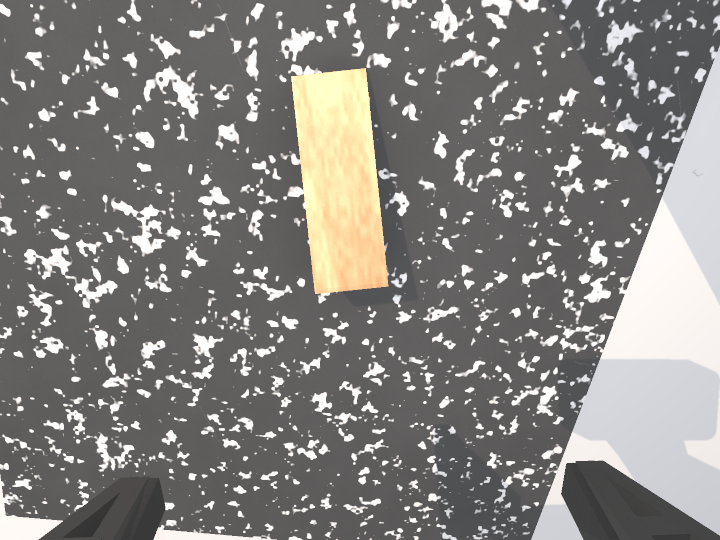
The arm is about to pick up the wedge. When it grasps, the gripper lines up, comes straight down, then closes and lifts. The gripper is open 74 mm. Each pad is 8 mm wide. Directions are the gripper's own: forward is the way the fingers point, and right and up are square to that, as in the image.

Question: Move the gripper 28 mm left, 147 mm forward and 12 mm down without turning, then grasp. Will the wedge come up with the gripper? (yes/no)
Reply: no

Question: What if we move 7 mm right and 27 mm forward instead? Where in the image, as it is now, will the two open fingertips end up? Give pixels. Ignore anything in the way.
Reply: [231, 400] and [547, 390]

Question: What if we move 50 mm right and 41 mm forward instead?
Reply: [408, 361] and [691, 352]

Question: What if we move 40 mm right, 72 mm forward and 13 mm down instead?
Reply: [365, 346] and [592, 339]

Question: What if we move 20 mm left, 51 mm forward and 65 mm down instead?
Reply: [184, 525] and [413, 517]

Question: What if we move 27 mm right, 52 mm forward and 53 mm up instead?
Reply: [311, 150] and [617, 143]

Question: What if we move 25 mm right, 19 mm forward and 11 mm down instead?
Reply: [307, 459] and [629, 448]
